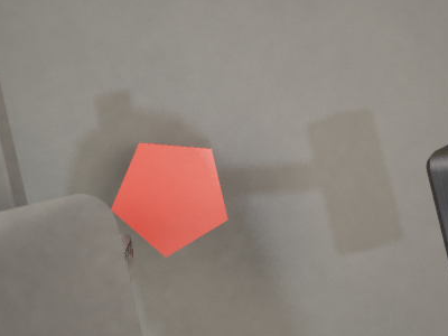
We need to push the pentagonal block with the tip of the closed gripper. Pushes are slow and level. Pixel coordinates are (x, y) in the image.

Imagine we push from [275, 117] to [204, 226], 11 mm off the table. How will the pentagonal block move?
It slides, and turns clockwise by about 35° (seen from above).
